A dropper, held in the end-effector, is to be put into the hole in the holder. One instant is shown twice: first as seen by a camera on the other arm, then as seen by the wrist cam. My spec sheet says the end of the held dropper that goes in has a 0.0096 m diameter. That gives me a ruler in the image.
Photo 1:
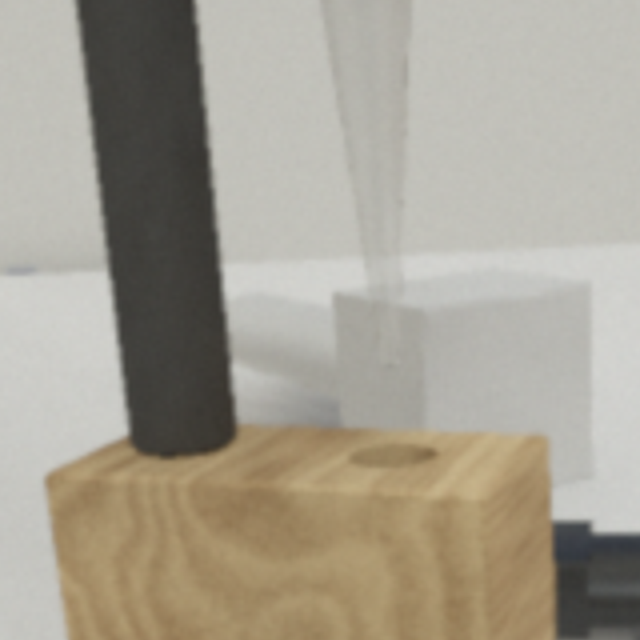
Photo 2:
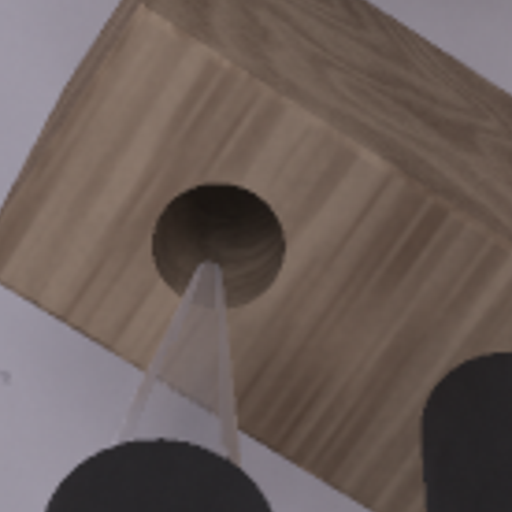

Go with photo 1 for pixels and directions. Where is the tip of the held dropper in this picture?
[390, 367]

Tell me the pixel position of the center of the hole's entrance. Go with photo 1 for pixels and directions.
[392, 455]

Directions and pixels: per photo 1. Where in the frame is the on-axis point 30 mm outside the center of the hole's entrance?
[375, 183]

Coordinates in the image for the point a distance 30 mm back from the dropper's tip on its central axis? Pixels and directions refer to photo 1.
[371, 81]

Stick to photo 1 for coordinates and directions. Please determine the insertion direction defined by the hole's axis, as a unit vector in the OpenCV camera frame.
[0.06, 0.94, 0.33]

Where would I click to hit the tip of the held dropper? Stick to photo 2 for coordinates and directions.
[208, 273]

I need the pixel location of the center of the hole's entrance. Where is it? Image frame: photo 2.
[218, 246]

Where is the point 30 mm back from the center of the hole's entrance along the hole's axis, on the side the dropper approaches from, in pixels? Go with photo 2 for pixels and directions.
[189, 398]

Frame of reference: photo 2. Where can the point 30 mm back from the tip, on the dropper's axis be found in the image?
[175, 462]

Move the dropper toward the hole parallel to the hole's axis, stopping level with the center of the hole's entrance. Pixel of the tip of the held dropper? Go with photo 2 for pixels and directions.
[217, 228]

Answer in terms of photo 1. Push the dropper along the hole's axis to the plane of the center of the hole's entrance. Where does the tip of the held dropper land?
[395, 458]

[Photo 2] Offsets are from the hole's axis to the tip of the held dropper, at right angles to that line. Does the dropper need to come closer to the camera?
No.

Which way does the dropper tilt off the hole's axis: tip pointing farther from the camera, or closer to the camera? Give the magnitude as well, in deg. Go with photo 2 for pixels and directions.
Closer, 2°

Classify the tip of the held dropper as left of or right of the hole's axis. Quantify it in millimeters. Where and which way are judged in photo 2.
Left, 0.3 mm
